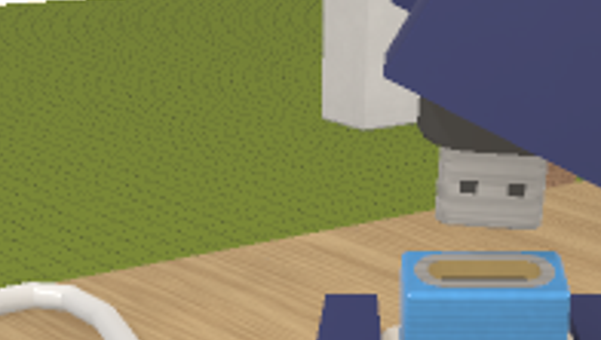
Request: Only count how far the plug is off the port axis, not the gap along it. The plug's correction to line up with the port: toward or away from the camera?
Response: Toward
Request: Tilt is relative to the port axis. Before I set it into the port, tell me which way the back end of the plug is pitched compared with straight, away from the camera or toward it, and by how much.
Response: Away from the camera by 7°
